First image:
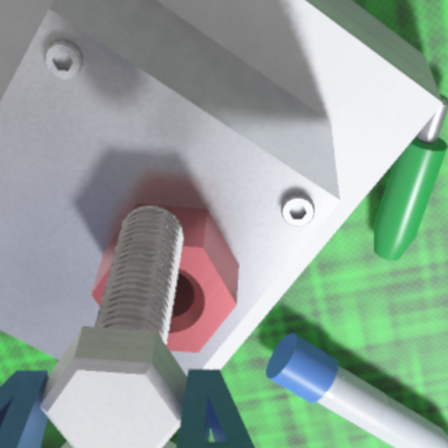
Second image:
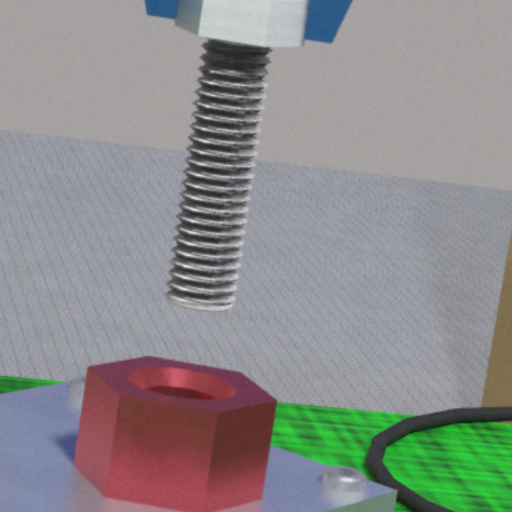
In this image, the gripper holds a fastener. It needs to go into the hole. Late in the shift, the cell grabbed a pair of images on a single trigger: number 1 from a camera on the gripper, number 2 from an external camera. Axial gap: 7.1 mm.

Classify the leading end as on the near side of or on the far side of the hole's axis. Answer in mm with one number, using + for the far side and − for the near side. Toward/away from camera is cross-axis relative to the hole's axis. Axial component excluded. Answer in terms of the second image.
17.4

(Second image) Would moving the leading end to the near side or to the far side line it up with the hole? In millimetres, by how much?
17.4 mm to the near side

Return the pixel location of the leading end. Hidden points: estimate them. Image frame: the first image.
(152, 232)

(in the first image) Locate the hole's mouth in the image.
(164, 299)

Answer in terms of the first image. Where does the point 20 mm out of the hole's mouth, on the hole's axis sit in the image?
(152, 368)

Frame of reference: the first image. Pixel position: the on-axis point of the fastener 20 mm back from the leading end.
(137, 301)

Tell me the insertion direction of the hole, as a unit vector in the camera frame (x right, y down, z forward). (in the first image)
[0.00, -0.63, 0.78]

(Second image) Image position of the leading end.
(199, 303)

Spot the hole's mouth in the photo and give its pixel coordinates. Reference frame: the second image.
(182, 383)

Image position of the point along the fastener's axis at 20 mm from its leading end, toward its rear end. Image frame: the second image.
(219, 163)

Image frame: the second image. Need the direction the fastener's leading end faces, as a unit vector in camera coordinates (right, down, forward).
[-0.15, 0.97, 0.19]

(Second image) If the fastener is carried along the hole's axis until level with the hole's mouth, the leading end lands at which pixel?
(191, 351)

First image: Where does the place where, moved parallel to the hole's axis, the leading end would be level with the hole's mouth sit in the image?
(157, 211)

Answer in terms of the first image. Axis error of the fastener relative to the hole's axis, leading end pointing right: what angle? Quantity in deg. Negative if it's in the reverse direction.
0
